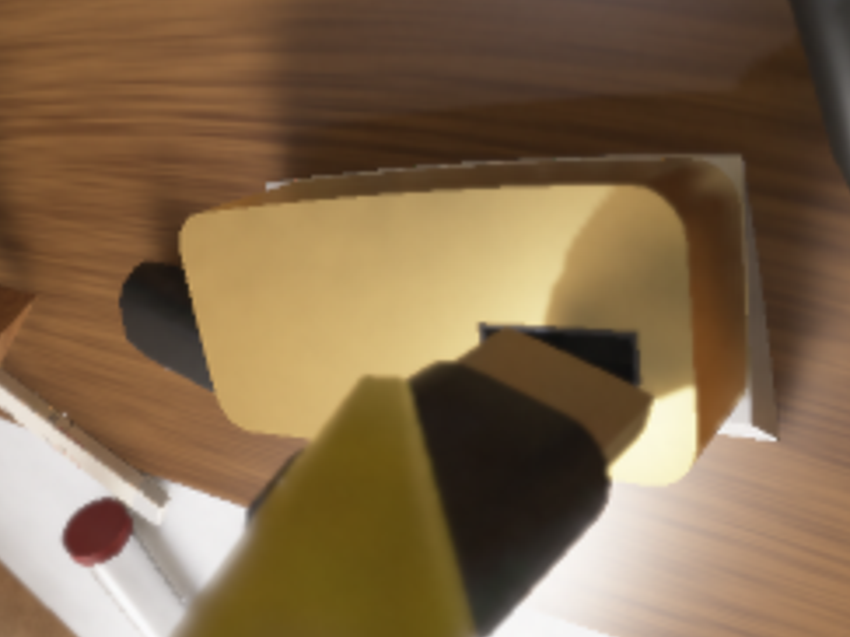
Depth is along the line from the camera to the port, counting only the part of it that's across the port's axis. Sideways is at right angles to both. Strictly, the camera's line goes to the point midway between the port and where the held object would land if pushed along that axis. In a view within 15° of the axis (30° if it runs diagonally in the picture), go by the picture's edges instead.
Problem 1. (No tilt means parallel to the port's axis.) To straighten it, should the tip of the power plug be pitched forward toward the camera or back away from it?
The tip should be pitched back away from the camera.
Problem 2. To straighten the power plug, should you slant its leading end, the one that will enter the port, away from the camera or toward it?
away
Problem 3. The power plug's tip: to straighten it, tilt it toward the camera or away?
Away, by 3°.
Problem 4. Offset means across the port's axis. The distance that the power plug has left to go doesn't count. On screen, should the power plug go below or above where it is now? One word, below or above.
above
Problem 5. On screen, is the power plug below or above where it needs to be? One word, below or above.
below
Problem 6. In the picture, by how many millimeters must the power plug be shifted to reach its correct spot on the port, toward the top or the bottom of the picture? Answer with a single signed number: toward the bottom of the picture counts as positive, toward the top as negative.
-3.1 mm
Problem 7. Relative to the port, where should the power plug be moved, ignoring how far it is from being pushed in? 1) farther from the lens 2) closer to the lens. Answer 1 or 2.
1
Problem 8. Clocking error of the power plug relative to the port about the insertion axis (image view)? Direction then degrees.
CW 21 deg
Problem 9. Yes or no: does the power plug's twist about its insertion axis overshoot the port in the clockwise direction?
Yes
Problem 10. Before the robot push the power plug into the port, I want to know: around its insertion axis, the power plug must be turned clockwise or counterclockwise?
Counterclockwise
